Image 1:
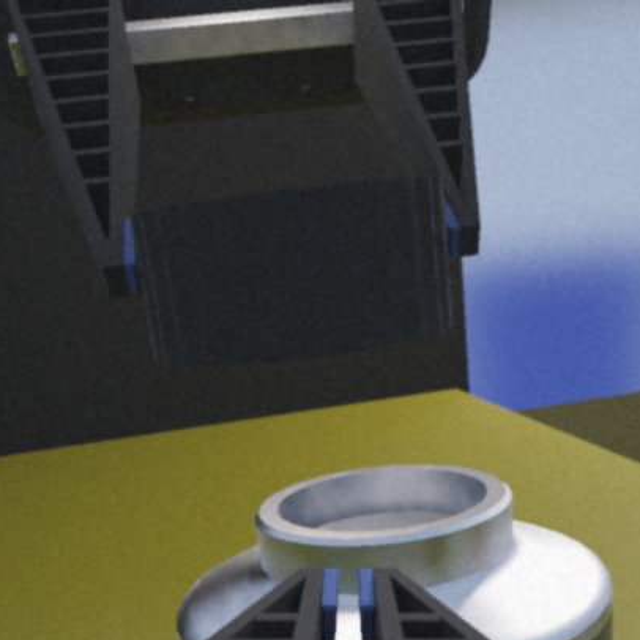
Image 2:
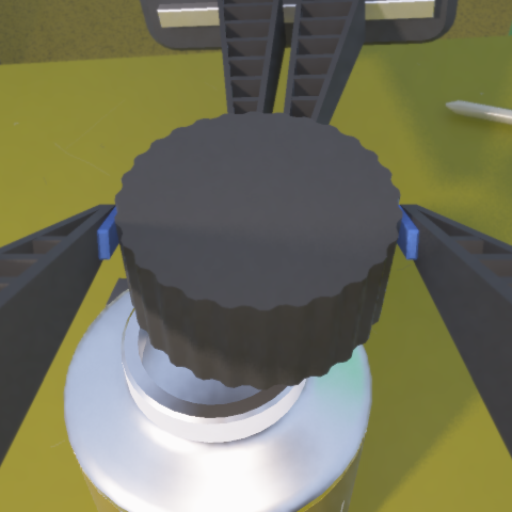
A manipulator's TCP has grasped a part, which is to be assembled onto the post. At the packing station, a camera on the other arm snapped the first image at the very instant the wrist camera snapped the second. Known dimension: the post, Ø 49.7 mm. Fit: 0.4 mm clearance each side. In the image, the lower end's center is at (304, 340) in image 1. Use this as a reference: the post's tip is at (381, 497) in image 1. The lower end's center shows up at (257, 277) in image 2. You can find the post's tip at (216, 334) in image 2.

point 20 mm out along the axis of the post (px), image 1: (371, 393)
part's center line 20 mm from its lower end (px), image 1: (290, 227)
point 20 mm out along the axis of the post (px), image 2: (212, 284)
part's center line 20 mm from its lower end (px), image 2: (258, 213)
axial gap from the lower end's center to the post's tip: 30.4 mm
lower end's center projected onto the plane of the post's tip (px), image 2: (257, 355)
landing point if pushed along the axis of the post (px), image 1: (322, 496)
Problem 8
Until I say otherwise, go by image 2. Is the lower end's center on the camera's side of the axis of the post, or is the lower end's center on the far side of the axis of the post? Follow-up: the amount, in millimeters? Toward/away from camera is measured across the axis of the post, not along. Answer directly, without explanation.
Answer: camera's side, 7.1 mm
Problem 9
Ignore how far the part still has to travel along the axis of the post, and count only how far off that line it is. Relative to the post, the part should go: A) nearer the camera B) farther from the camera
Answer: B
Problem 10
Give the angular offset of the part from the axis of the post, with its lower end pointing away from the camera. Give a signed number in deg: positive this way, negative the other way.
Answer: 1
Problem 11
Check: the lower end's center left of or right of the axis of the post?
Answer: right
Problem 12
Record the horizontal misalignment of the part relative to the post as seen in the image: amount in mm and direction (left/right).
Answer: 10.5 mm right
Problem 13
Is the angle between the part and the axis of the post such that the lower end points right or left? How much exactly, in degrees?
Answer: 0°
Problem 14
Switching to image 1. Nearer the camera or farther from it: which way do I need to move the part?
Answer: Nearer the camera.
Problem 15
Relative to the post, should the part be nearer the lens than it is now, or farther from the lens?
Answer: Nearer
